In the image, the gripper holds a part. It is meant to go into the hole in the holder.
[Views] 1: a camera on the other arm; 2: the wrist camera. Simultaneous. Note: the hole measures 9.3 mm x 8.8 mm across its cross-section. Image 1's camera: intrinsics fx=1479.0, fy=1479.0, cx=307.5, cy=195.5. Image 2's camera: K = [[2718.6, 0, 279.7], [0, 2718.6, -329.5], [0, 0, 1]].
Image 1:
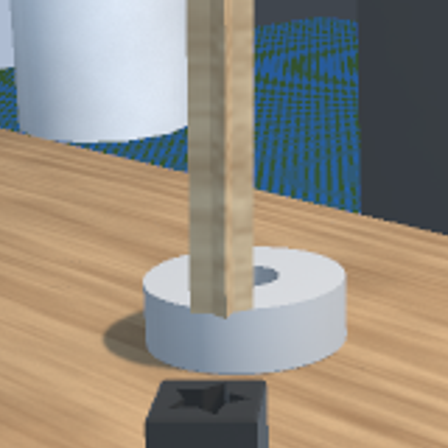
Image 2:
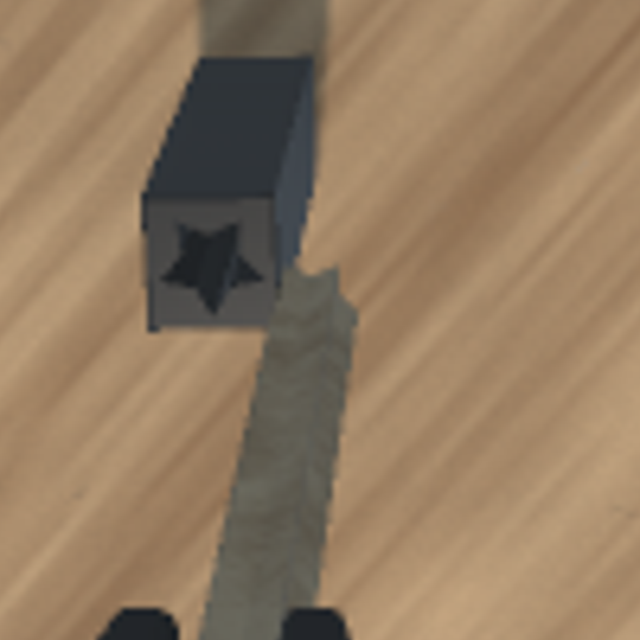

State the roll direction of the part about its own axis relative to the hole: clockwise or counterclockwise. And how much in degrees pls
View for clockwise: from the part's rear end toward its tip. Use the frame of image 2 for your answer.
0°
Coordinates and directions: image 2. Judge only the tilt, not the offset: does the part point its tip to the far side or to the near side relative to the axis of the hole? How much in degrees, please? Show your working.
If it were straight, the part would be seen about 21° from end-on
It's seen about 23° from end-on
Its rear end leans 23 - 21 = 2° to the far side, so its tip points to the near side
So: near side, 2°
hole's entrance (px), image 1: x=207, y=398
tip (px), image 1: x=219, y=308
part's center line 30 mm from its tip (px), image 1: x=218, y=52
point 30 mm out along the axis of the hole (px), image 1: x=195, y=135
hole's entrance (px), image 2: x=210, y=264
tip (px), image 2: x=313, y=299
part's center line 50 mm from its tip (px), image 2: x=257, y=602
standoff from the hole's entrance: 7.3 mm
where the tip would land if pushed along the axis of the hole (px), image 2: x=320, y=268
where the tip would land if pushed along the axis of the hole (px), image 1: x=222, y=366
